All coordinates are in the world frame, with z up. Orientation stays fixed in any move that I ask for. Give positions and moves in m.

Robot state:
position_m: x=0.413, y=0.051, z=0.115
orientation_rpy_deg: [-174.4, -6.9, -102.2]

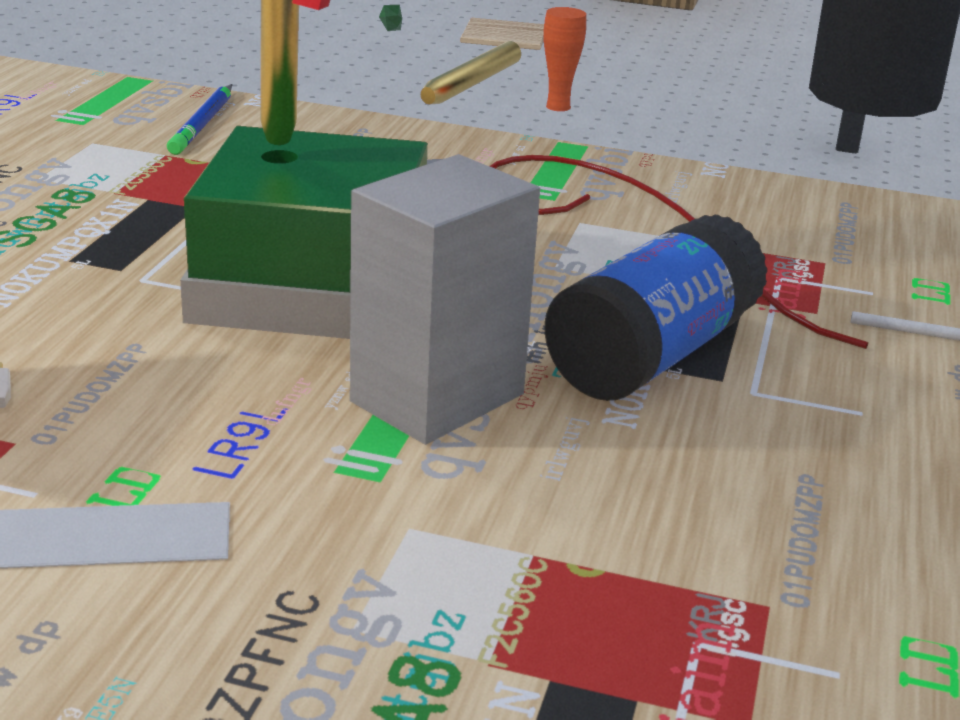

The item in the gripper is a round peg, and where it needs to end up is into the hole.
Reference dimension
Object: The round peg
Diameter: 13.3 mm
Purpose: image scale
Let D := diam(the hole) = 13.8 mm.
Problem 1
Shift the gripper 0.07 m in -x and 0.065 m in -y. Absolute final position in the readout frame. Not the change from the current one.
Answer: x=0.343, y=-0.014, z=0.115
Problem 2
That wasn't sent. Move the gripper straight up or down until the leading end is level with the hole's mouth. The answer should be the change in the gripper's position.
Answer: x=0.000, y=0.000, z=-0.008
